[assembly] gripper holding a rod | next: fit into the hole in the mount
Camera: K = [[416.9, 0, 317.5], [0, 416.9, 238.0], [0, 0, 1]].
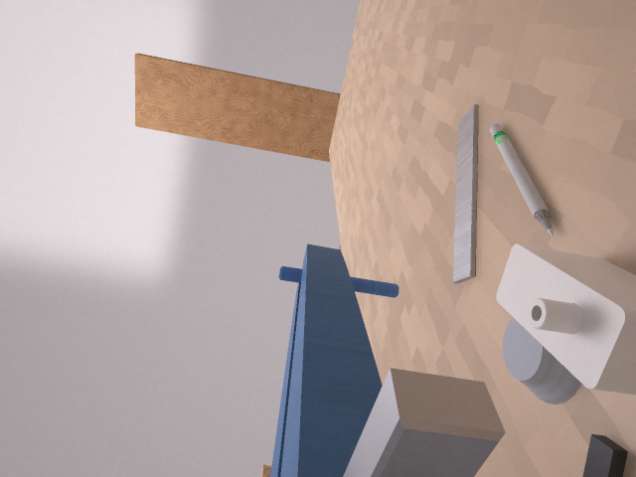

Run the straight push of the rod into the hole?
Yes. It's lined up and straight, so guide it straight in.
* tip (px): (397, 291)
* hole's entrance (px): (536, 313)
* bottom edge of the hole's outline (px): (535, 321)
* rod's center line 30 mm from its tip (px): (307, 277)
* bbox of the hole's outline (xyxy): [531, 305, 541, 321]
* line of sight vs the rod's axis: 73°
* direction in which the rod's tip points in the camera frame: [0.98, 0.16, 0.10]
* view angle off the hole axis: 56°
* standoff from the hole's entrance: 49.0 mm
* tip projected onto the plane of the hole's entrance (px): (536, 312)
